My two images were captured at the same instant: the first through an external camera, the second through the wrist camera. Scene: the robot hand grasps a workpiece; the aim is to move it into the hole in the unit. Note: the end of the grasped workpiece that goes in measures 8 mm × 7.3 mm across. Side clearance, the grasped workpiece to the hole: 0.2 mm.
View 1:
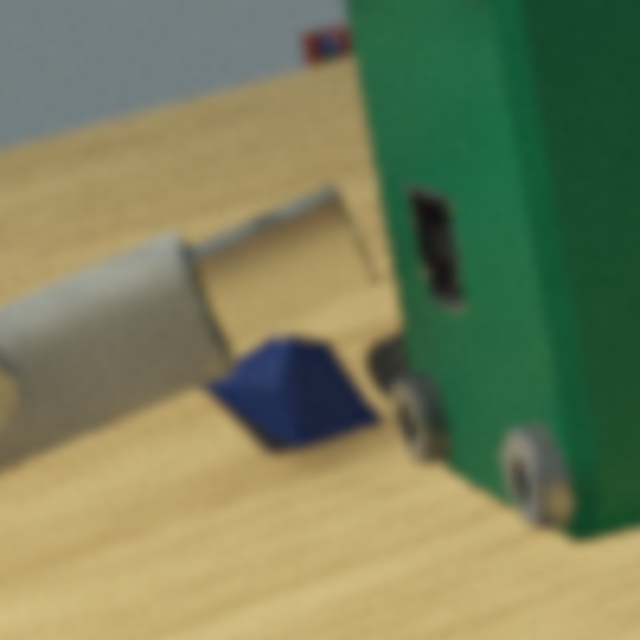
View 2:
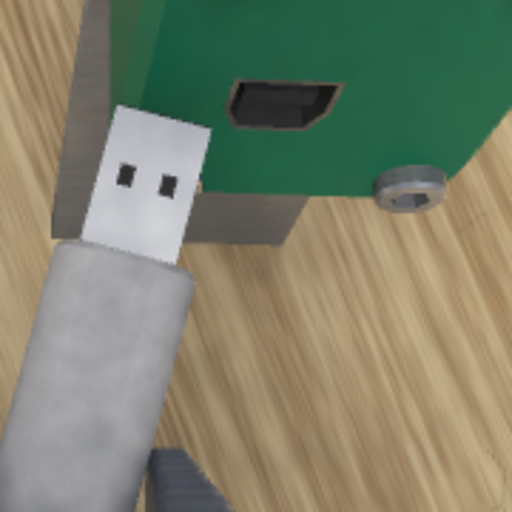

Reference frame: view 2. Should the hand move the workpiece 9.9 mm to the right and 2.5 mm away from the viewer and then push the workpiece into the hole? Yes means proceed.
No. Tilt the workpiece's back end 16° to the right and 11° toward the viewer, pivoting on its tip. Twist it 4° clockwise, as seen from its back end. Then make that move, and guide it straight in.
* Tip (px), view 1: [357, 233]
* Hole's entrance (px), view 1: [437, 248]
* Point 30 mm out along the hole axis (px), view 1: [28, 341]
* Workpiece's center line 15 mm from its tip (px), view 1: [170, 315]
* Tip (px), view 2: [163, 125]
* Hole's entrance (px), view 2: [279, 105]
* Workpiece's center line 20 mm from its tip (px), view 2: [101, 353]
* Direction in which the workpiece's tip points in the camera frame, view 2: [0.26, -0.96, 0.05]
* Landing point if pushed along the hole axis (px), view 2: [162, 98]
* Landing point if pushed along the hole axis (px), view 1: [390, 226]
